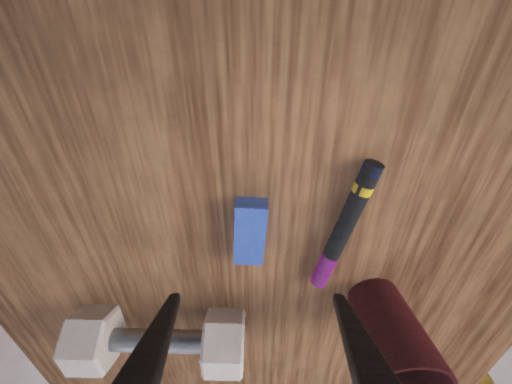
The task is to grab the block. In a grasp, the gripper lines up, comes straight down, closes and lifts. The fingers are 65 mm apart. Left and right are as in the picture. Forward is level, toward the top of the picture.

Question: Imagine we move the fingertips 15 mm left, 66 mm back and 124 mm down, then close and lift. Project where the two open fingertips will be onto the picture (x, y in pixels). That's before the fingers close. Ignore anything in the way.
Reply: (204, 226) and (275, 226)

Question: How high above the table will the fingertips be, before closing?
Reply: 5 mm

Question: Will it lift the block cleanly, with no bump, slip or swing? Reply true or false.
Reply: true
